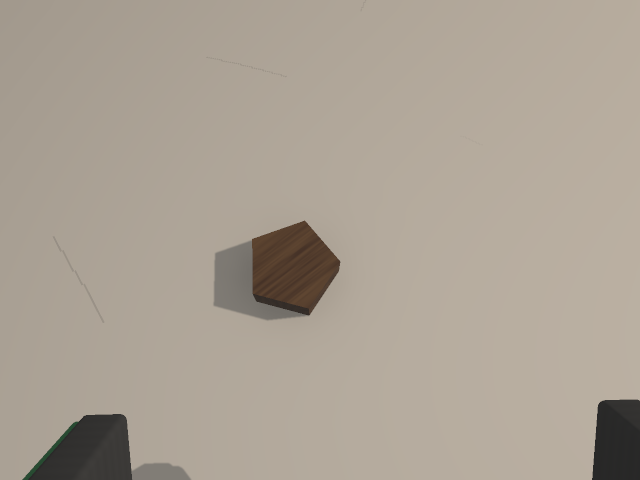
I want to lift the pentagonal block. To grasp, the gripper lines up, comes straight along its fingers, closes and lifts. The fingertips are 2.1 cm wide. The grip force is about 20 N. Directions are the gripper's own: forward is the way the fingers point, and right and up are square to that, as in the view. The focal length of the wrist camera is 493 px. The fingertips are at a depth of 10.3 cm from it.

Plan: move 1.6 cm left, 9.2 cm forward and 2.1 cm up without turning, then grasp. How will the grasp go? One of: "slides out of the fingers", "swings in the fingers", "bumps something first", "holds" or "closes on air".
slides out of the fingers

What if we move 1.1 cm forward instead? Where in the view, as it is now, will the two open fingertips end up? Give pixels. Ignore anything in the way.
(149, 436) and (565, 424)
